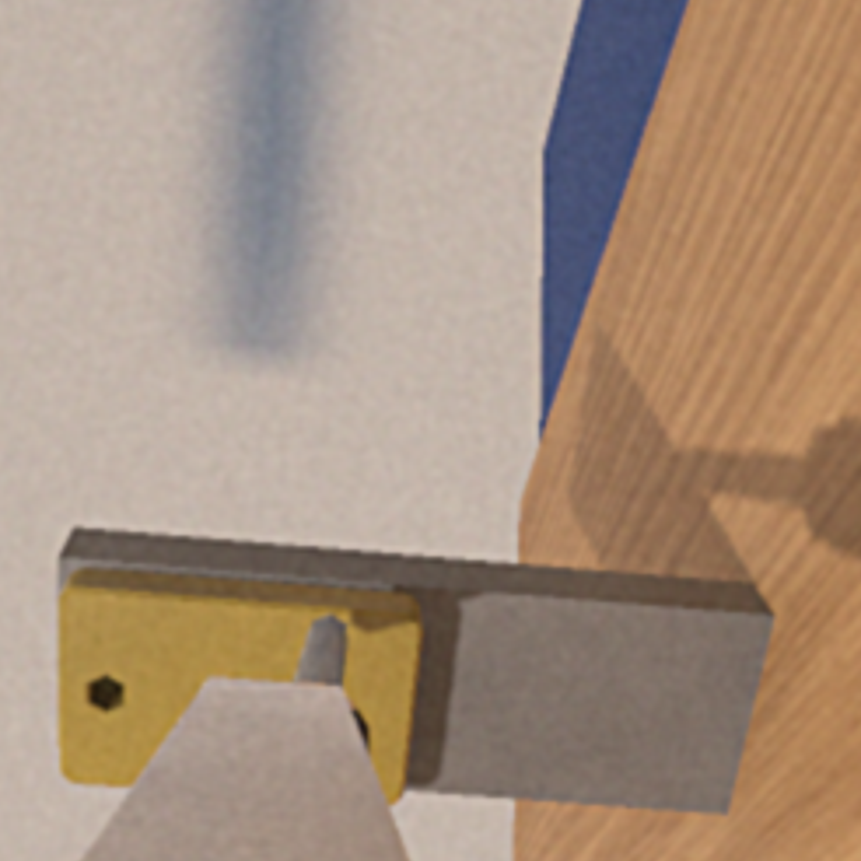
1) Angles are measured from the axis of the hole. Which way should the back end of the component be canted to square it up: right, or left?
It should be canted right.
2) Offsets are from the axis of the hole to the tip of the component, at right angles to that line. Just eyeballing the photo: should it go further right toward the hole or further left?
It should go further left.
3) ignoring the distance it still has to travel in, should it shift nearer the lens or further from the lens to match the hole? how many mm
further from the lens, 25 mm
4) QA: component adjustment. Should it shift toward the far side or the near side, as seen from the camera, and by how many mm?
Far side, 25 mm
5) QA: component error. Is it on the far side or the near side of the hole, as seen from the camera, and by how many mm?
Near side, 25 mm
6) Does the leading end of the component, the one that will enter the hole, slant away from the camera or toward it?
away
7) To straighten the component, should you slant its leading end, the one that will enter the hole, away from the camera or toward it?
toward
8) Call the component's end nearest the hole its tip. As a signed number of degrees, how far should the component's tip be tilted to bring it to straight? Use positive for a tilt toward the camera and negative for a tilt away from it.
+13°
